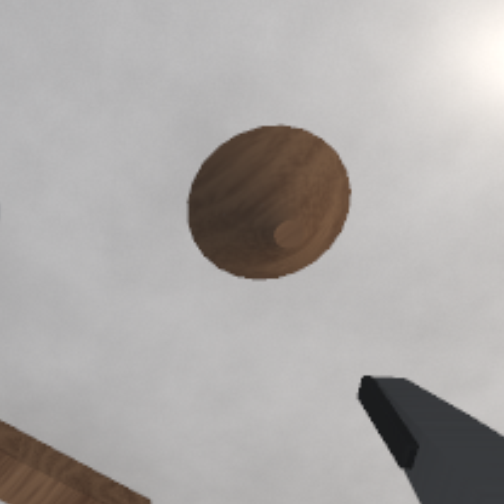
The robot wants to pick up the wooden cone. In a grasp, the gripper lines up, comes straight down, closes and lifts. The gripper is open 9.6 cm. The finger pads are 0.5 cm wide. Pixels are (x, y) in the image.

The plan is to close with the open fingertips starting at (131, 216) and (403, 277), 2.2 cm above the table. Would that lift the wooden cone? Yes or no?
No
